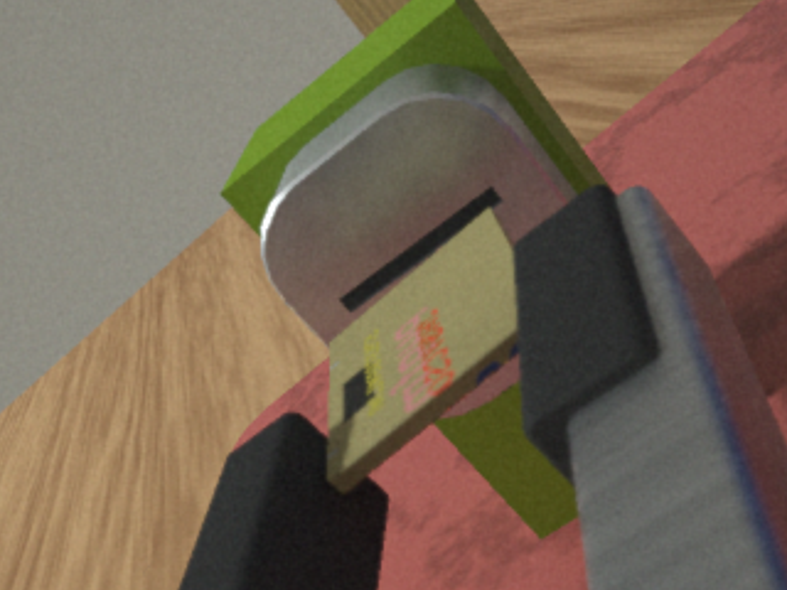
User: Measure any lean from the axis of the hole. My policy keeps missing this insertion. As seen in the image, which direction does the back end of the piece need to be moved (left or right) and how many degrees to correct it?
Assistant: Left, 4.5 degrees
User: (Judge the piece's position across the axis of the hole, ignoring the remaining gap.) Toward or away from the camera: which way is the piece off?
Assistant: Toward the camera
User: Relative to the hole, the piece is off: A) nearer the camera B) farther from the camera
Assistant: A
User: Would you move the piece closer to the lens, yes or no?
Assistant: No
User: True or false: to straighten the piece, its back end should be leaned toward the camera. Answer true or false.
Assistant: false
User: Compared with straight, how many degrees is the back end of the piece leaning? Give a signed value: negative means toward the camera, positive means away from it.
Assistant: -4.7°
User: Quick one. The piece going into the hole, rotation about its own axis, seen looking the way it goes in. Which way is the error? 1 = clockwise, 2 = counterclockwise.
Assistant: 2
